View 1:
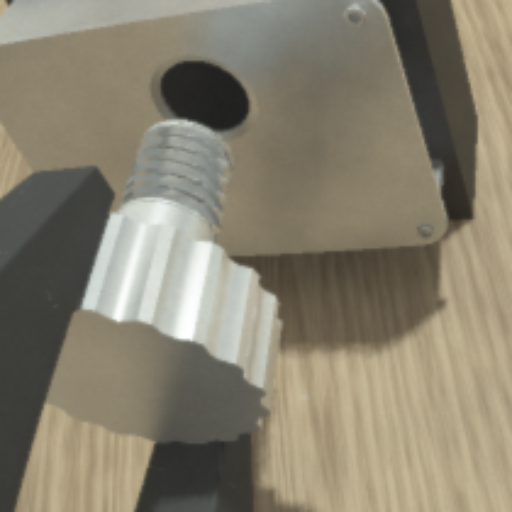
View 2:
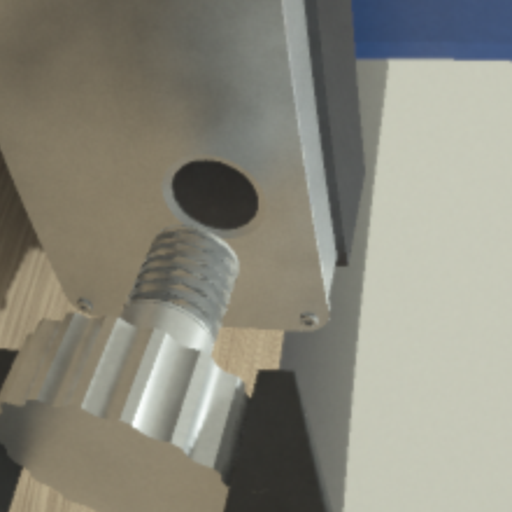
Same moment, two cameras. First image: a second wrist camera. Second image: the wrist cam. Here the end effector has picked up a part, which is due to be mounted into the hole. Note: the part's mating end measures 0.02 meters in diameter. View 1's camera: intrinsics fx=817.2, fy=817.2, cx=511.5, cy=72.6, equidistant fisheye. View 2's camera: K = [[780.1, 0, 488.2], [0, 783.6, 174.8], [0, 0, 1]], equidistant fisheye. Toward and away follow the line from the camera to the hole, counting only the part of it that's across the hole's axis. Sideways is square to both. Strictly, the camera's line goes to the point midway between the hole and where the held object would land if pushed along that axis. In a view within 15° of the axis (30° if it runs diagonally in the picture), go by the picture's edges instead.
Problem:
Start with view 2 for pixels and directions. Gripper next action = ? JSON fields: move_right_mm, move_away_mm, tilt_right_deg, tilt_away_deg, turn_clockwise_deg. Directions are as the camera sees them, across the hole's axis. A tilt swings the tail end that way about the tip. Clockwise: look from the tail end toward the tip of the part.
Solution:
{"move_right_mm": -0.9, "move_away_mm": -1.4, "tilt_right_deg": 1, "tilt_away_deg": -4, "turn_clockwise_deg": 0}

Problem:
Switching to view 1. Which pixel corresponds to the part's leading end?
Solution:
(188, 152)

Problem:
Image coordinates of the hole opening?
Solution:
(203, 100)

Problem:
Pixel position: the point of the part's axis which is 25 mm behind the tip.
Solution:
(159, 253)

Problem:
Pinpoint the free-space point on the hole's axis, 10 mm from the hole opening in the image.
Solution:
(190, 132)

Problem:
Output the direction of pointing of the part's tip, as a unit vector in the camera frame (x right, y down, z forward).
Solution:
[-0.05, -0.67, 0.74]

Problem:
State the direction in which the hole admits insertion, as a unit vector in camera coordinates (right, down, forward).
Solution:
[0.00, -0.63, 0.77]

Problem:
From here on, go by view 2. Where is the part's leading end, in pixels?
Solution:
(196, 255)

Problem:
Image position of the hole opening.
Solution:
(213, 198)

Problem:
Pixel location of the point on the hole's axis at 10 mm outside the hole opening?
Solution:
(201, 229)

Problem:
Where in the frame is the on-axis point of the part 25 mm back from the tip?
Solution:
(159, 352)

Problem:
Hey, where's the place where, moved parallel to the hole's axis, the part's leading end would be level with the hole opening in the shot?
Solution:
(215, 204)

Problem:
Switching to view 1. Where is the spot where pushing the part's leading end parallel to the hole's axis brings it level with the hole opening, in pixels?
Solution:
(209, 98)

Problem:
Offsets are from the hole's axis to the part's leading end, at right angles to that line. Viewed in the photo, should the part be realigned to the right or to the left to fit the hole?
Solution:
Left

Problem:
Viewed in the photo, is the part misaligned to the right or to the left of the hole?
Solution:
Right
